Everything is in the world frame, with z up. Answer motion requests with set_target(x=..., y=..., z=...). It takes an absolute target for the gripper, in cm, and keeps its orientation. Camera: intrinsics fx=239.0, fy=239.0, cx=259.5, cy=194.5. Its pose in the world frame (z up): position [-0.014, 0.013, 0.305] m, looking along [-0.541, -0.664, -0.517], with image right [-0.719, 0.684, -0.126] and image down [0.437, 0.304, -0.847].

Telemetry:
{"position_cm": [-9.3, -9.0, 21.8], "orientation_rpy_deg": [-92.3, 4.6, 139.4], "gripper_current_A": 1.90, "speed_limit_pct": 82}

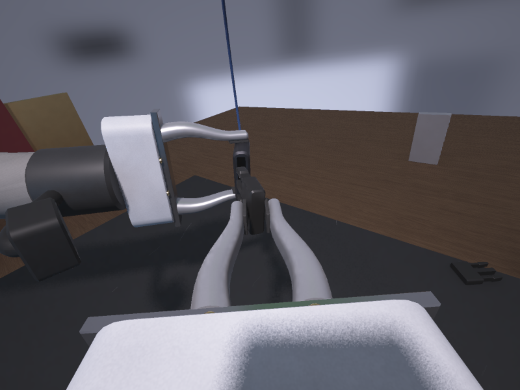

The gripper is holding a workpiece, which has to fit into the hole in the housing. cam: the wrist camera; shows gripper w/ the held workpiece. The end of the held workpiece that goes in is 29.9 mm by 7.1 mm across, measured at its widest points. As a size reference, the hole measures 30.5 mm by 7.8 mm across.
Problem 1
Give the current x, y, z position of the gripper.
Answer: [-9.3, -9.0, 21.8]

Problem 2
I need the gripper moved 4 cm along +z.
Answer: set_target(x=-9.3, y=-9.0, z=25.8)
